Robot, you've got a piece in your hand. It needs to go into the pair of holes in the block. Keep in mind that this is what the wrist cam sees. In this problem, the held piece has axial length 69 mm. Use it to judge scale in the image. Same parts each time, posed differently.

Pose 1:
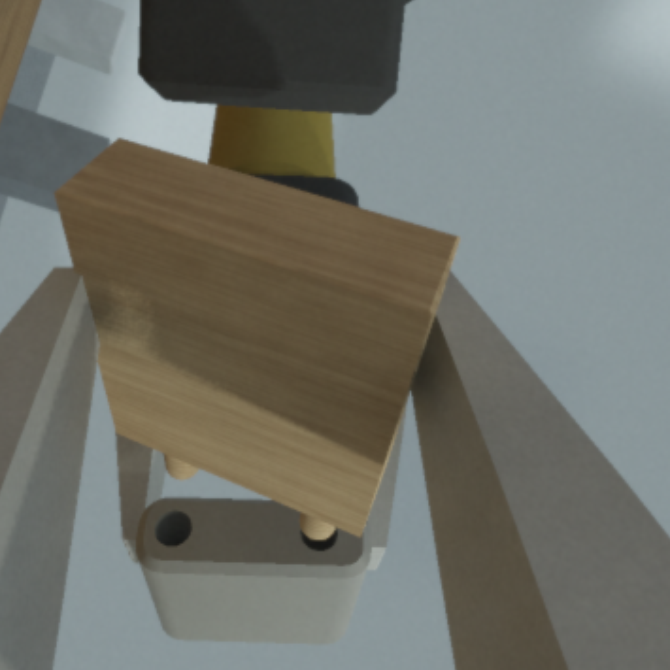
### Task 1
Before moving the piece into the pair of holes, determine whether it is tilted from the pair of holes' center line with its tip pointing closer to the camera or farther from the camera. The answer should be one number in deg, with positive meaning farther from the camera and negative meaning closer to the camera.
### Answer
-1

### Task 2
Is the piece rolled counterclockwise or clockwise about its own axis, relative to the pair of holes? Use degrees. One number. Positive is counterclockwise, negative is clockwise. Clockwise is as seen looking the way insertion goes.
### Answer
-22

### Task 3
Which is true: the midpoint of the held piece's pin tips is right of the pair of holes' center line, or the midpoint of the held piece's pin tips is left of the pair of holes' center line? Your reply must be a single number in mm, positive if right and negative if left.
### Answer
0.6

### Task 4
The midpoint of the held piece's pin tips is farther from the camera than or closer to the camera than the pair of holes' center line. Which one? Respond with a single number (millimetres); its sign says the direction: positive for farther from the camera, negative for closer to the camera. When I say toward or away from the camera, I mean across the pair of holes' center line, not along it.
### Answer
4.3

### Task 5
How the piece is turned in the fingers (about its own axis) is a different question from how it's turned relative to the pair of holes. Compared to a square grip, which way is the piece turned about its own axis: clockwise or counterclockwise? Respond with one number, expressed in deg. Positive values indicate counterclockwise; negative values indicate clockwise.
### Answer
-25

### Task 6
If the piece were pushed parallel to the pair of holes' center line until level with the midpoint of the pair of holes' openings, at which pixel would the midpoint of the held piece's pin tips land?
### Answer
[248, 510]

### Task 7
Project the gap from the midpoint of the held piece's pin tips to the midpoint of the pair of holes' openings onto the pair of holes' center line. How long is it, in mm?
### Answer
7.0 mm

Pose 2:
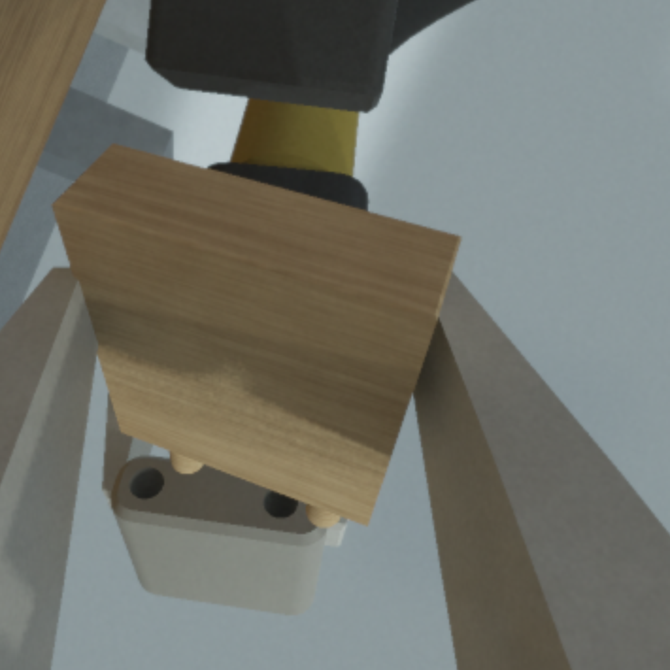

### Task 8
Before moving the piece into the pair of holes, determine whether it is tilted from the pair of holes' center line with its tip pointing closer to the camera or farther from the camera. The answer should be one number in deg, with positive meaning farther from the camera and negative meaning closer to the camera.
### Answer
2

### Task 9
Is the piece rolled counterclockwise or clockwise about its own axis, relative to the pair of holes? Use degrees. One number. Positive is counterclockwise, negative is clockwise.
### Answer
-14

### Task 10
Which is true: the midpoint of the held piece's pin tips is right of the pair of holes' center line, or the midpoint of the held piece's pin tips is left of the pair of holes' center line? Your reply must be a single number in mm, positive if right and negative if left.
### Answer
8.5

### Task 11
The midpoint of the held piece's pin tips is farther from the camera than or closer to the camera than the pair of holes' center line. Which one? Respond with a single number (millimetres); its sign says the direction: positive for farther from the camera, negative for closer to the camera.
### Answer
-4.3

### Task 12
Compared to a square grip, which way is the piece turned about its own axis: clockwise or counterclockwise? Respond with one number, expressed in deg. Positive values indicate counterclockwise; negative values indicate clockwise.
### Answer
-23

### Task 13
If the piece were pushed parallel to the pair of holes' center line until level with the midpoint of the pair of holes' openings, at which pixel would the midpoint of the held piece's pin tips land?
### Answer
[254, 507]

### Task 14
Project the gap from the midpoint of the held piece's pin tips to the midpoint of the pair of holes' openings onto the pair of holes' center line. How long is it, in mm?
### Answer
10.0 mm

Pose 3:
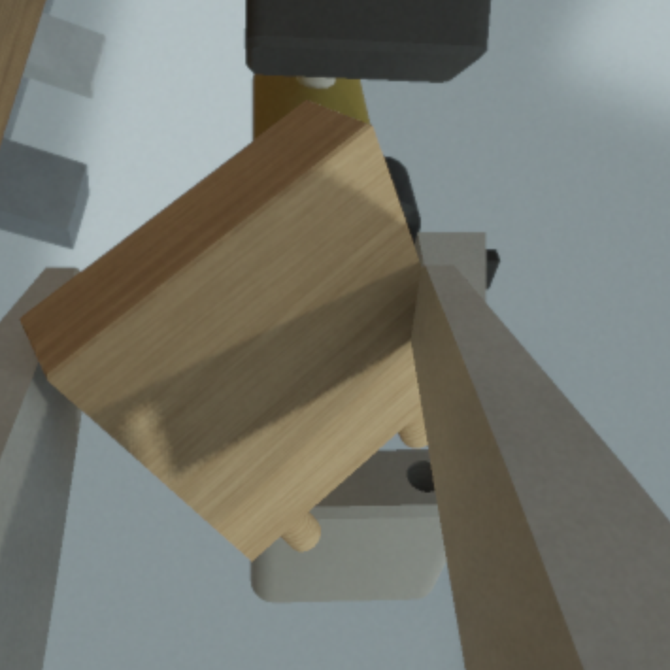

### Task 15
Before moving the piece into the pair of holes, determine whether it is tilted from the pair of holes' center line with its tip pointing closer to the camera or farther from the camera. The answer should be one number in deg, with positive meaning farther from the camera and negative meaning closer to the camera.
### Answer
8

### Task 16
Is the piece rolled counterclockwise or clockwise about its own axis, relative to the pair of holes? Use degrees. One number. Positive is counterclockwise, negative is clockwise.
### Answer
32

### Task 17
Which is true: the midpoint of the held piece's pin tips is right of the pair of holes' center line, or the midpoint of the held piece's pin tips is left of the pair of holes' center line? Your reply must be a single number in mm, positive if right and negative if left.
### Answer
1.8

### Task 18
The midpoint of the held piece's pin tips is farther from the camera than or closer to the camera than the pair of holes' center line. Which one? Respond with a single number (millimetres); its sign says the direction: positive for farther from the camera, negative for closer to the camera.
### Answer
-5.5

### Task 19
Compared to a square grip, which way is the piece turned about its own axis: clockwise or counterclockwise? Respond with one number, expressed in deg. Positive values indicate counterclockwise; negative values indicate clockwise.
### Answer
32

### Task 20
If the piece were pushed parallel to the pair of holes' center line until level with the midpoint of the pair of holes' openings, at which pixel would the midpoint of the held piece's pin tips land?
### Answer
[358, 502]

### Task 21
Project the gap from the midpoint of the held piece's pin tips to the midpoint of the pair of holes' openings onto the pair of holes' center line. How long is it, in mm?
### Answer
7.6 mm

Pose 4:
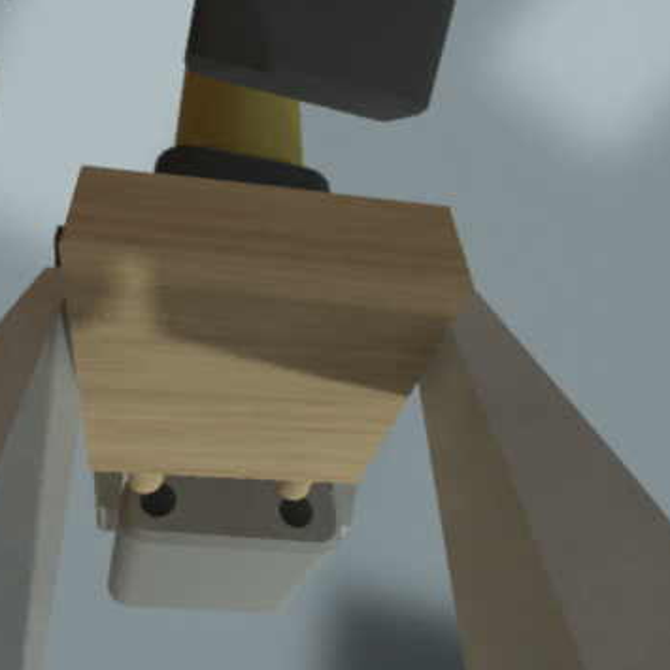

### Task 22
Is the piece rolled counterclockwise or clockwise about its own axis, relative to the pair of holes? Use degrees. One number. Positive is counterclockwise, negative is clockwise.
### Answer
0

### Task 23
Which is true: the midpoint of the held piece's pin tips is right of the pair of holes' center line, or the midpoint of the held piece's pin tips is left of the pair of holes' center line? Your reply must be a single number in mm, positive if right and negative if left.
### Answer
-3.6

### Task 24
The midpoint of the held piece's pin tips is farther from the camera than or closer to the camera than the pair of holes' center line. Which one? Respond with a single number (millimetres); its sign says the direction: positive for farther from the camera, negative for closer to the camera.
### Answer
0.2

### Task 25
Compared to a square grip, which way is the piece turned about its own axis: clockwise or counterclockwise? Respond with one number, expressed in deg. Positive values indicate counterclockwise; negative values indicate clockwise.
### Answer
0

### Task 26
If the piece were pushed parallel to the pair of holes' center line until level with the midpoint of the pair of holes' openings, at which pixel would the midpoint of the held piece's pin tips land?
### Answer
[213, 497]

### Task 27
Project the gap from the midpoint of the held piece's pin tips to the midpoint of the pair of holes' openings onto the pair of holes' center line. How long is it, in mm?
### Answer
7.6 mm

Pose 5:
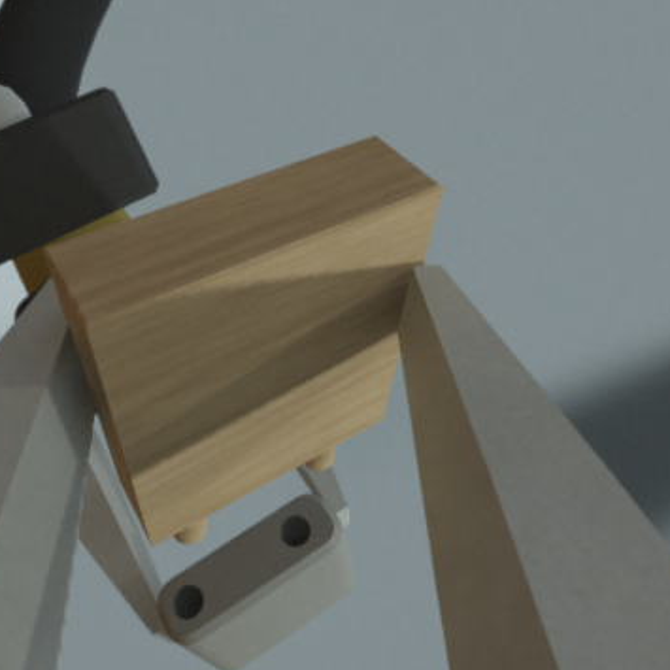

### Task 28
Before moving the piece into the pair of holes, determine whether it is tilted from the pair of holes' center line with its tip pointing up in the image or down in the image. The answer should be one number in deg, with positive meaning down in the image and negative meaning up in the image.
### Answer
6

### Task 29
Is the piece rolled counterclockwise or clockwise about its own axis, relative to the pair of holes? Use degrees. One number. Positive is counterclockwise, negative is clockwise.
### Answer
1

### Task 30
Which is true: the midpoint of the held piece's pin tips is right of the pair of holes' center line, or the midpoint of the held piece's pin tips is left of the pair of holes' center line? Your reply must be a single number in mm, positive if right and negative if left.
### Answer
9.2

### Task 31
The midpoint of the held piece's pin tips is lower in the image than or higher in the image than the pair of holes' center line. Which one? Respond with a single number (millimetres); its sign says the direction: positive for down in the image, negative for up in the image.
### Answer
-5.5

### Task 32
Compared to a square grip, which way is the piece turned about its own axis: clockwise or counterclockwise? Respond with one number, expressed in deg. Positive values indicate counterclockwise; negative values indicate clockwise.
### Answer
30

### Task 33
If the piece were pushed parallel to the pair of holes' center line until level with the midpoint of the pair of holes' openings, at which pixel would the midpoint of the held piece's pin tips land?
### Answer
[281, 540]

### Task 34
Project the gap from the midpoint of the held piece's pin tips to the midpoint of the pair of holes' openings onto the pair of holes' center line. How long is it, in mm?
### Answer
31.7 mm

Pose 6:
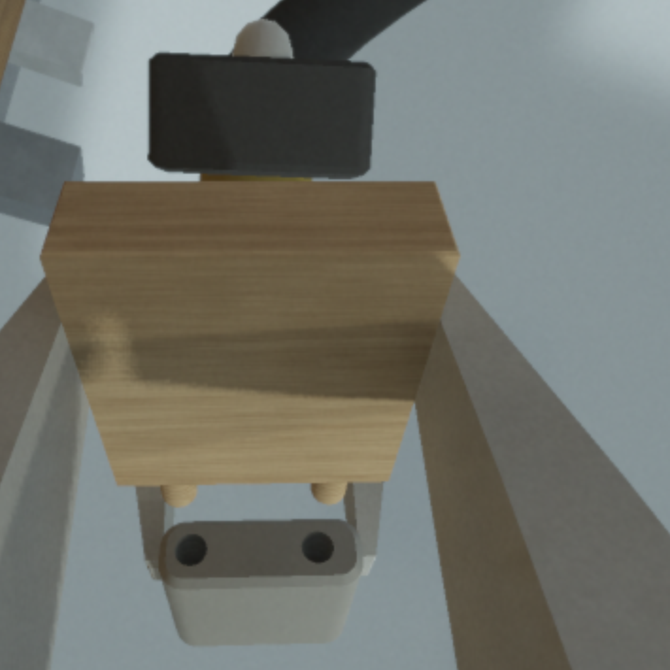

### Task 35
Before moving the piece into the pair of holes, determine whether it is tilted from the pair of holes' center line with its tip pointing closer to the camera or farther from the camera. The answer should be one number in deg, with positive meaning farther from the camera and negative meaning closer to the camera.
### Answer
0

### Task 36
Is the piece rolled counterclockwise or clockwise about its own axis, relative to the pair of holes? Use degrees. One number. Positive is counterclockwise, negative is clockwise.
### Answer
0

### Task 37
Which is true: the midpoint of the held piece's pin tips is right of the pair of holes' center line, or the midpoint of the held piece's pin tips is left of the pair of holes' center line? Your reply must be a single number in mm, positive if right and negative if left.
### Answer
0.0

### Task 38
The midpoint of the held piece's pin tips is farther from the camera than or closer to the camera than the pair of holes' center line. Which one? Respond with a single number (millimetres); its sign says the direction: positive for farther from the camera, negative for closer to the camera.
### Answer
0.0

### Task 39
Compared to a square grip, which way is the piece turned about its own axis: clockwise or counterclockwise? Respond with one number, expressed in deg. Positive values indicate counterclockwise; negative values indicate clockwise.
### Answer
0

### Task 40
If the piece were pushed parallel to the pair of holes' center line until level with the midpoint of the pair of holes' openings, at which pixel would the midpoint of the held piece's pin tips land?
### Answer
[254, 548]

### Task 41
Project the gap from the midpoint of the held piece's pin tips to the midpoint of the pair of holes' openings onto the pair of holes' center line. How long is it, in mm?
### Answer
28.1 mm

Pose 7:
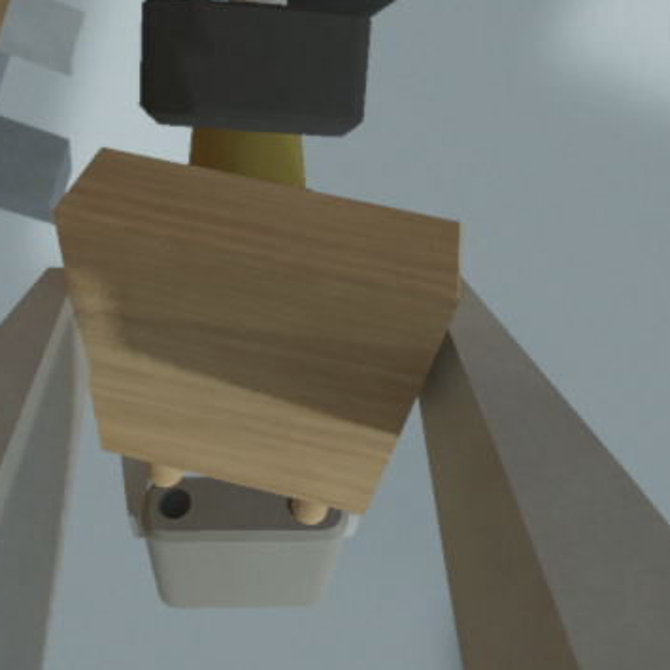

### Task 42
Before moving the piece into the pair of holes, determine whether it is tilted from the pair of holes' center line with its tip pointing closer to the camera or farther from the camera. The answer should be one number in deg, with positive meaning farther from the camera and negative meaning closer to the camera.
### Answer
0

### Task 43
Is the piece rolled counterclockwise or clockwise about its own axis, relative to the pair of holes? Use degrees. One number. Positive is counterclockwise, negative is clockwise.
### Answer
-14

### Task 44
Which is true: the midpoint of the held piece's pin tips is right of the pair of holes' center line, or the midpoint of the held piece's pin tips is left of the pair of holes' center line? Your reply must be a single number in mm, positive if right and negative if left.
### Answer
-0.6

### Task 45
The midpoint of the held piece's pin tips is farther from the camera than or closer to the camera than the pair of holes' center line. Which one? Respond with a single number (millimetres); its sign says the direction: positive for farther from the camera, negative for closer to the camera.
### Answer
-7.2

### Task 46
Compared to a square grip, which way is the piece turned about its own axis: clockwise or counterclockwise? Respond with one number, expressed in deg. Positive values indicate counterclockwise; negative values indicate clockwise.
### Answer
-14

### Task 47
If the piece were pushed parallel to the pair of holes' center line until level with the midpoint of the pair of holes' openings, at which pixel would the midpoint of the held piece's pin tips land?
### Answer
[236, 533]

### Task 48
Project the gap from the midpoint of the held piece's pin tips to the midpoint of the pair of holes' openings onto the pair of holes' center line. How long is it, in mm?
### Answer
20.3 mm
